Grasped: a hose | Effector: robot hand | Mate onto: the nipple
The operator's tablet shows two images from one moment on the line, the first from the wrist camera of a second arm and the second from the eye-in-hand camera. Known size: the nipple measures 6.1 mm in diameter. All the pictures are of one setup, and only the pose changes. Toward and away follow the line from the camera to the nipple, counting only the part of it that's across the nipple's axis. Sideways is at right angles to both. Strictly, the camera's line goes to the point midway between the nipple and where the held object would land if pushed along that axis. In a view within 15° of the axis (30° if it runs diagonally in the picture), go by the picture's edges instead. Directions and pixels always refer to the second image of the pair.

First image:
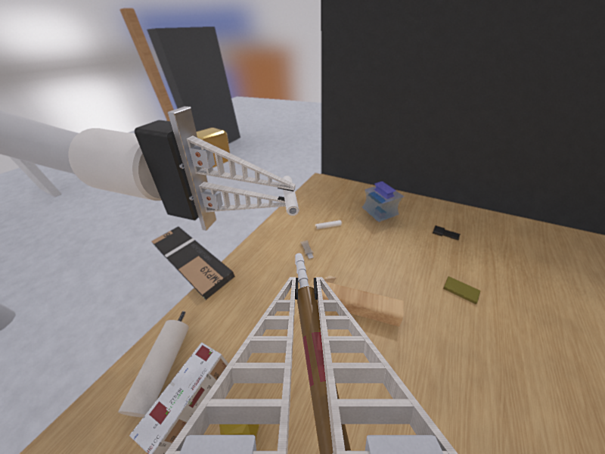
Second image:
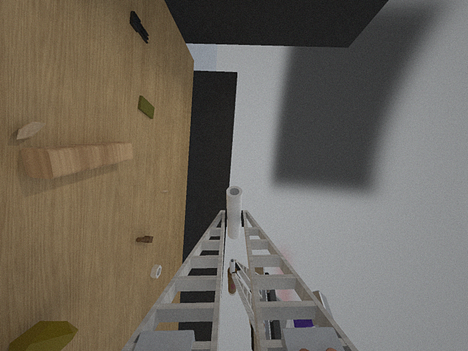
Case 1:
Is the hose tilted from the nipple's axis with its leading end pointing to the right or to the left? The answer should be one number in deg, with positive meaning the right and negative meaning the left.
0

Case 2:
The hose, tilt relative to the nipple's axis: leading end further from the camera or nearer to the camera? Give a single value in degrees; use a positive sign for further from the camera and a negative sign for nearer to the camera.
0

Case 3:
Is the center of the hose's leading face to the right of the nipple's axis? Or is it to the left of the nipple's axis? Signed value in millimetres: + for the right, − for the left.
+1

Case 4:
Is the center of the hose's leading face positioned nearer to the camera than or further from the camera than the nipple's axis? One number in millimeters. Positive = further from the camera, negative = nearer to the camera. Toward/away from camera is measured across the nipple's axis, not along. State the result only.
+2
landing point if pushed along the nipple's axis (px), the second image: [233, 258]

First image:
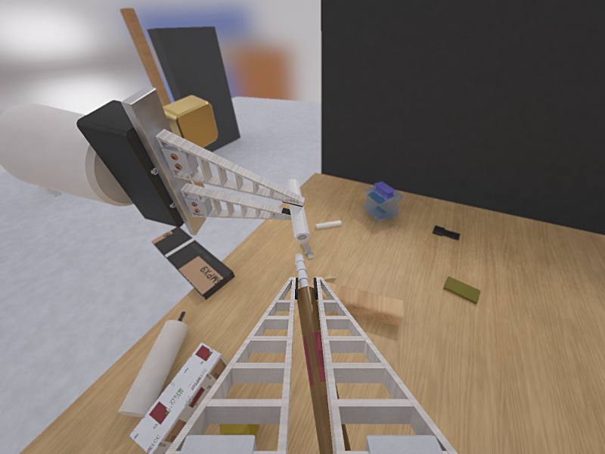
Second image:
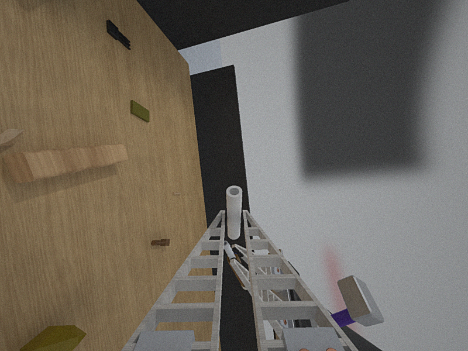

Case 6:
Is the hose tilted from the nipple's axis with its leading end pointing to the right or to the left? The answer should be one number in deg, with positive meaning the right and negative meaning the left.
-12

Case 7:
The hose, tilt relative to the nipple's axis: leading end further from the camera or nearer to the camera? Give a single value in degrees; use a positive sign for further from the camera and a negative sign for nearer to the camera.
+7

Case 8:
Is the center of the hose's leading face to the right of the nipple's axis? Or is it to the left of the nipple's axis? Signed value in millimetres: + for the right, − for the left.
+10
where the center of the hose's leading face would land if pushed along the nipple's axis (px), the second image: [235, 238]

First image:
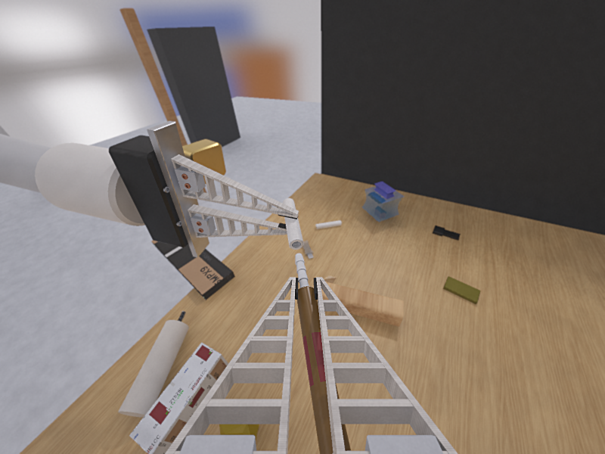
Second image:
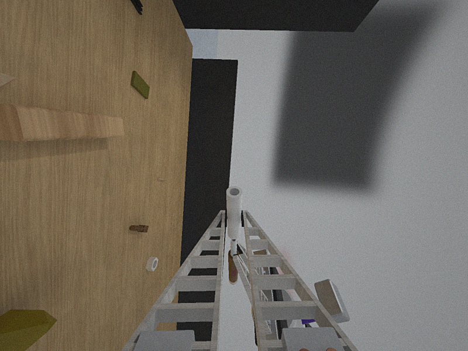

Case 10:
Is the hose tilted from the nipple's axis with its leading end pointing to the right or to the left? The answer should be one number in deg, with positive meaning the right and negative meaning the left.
0

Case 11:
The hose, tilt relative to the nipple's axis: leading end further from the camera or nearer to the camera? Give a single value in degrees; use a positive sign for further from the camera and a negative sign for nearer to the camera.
0

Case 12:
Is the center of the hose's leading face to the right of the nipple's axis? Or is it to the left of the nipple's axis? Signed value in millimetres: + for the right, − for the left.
0

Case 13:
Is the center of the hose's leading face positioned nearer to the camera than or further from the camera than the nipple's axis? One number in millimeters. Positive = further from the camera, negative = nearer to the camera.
0
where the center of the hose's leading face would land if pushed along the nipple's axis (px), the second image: [233, 239]

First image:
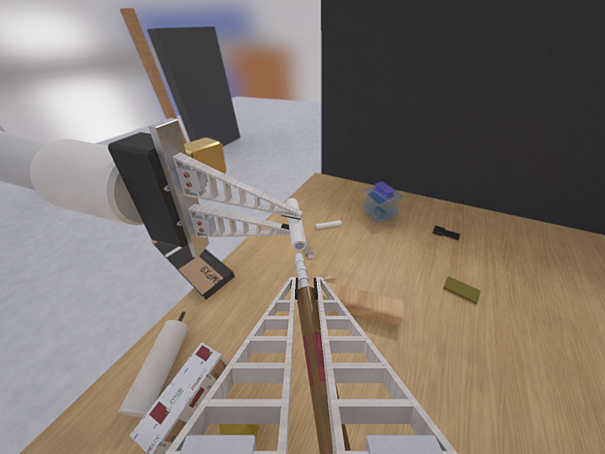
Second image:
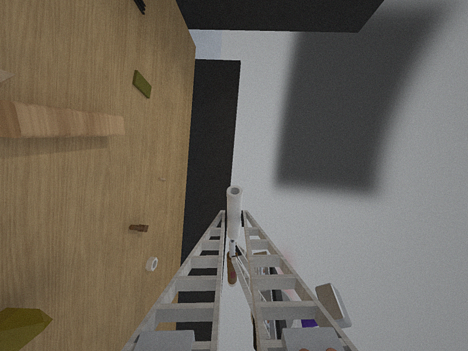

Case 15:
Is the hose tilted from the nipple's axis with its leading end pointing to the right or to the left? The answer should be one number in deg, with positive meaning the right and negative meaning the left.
-1

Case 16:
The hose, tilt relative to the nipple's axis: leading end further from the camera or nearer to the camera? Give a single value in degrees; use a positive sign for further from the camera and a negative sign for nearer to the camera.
-1

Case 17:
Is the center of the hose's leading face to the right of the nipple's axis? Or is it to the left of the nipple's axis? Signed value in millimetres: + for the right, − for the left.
+1

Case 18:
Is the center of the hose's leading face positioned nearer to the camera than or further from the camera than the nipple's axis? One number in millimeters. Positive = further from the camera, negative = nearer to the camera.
+2
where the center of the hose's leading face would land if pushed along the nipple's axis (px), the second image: [233, 239]

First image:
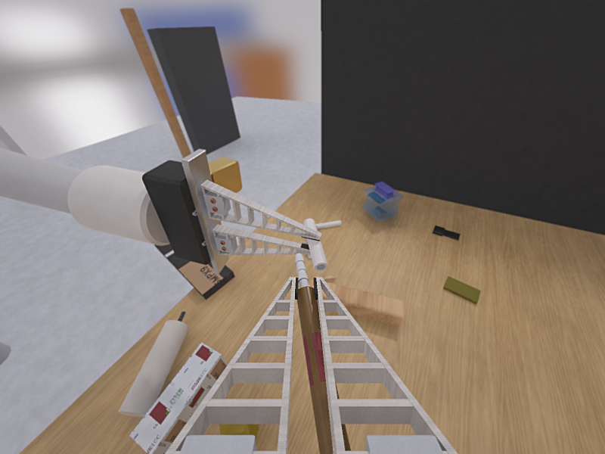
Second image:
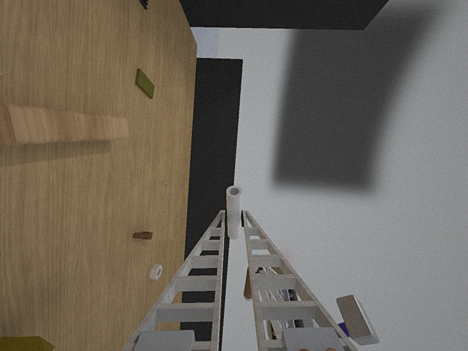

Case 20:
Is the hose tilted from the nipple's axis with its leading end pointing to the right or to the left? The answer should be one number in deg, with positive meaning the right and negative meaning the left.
0

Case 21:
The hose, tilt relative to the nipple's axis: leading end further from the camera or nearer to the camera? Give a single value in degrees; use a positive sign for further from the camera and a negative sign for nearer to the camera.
0

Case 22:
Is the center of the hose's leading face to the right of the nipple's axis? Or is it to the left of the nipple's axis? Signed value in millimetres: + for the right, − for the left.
-20

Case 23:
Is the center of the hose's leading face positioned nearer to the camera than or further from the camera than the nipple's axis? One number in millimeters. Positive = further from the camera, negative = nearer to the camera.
+15
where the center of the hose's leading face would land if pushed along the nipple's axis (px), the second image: [233, 235]
